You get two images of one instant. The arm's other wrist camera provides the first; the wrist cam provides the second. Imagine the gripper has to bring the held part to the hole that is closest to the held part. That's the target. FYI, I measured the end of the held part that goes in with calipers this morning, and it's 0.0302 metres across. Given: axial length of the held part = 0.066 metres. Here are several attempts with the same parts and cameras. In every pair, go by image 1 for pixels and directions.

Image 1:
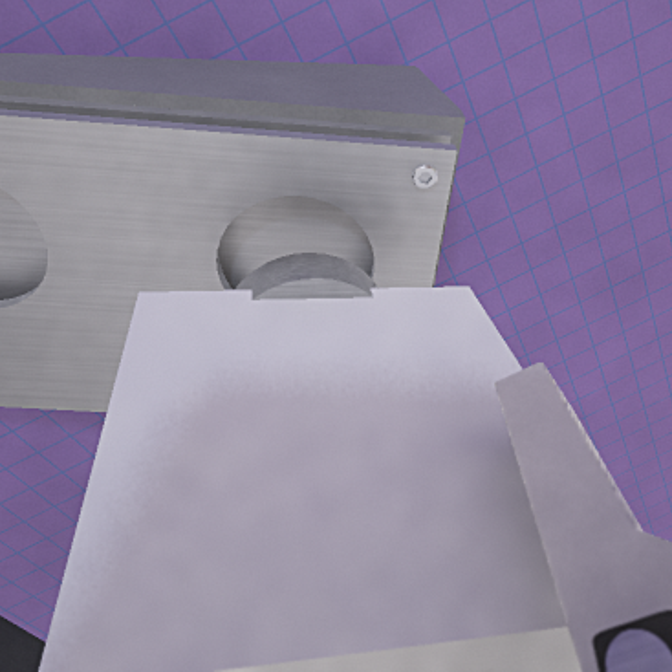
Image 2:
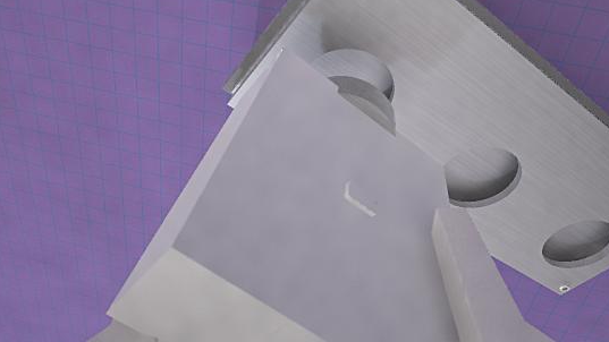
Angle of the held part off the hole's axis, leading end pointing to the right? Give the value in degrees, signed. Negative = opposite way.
-8

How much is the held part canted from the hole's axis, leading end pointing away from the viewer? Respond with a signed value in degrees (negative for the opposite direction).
5

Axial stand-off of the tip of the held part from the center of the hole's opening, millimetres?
16.9 mm

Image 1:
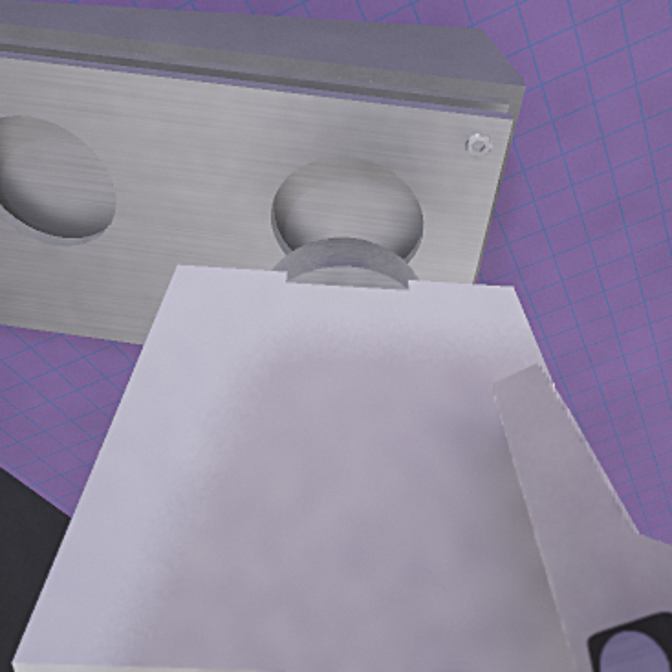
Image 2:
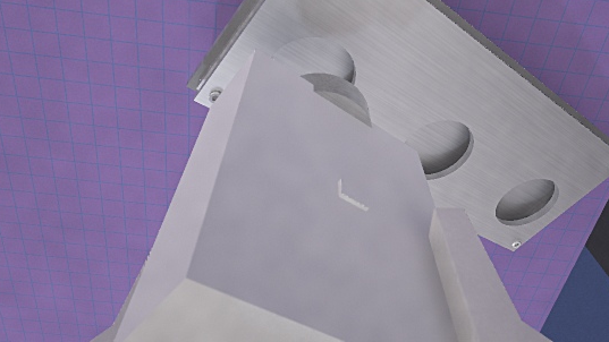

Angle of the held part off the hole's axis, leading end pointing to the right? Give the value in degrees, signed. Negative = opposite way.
-6

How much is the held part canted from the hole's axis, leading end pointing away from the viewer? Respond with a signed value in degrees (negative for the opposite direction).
5

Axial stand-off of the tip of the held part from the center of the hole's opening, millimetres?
23.5 mm

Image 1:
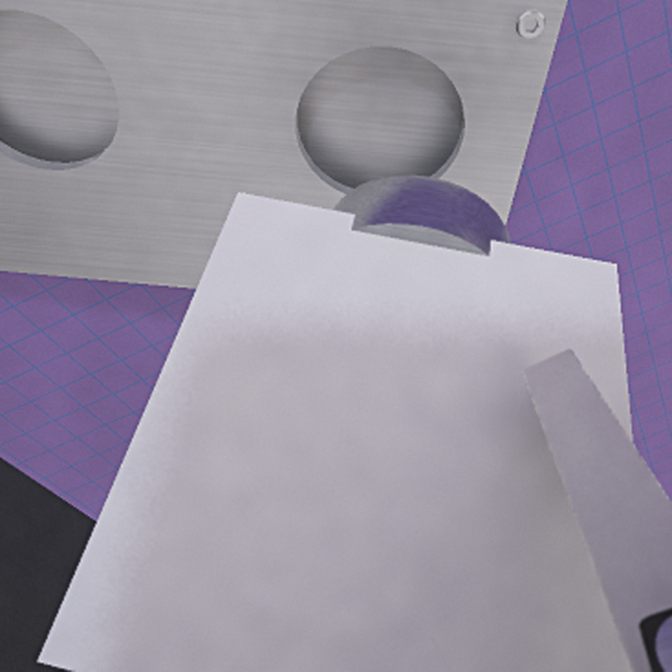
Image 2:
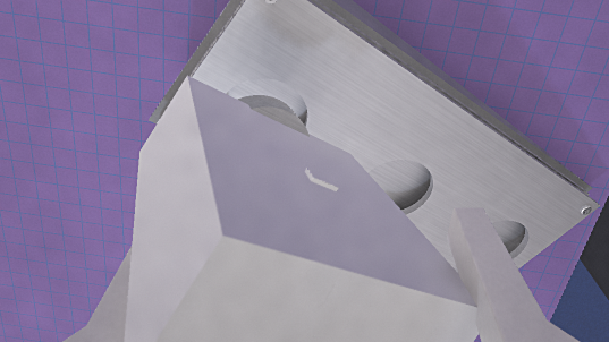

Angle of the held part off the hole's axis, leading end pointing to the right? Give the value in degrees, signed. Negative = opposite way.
11

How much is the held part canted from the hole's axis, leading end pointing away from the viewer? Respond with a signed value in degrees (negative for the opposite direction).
-15

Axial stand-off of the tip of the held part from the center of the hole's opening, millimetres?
25.5 mm

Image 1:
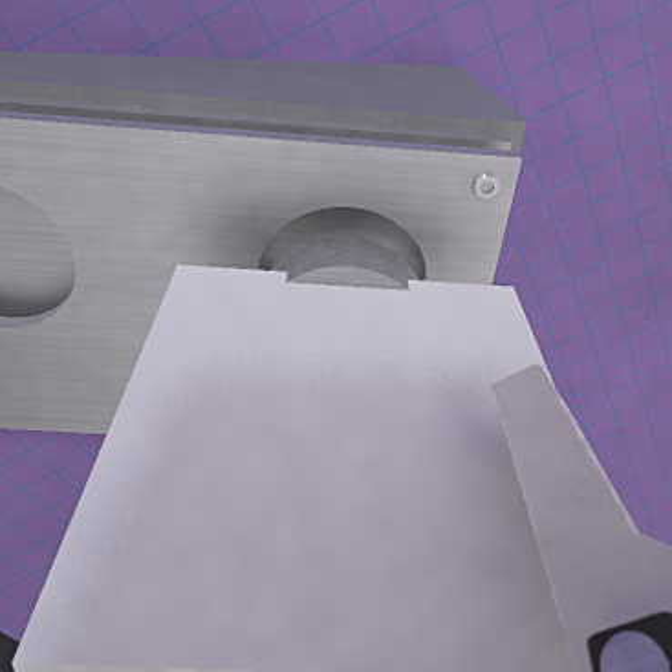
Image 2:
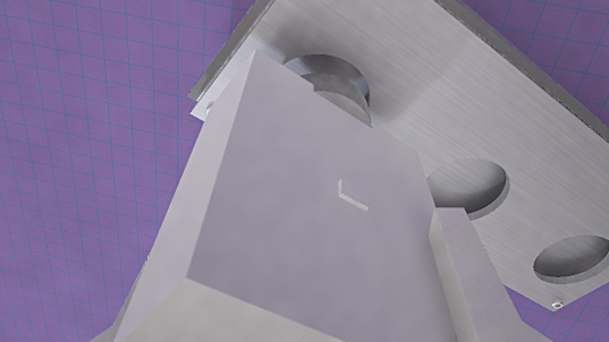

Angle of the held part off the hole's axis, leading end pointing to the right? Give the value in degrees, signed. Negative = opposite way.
0

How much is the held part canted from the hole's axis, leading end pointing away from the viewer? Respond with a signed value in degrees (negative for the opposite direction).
0

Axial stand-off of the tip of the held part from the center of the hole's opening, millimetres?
7.1 mm
